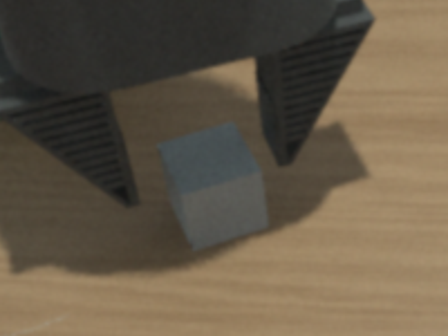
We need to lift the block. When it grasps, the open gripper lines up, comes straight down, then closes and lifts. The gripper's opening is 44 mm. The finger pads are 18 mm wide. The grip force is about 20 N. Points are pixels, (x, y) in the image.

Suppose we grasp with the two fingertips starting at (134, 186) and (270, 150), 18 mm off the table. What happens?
It's held firmly, and lifts cleanly.
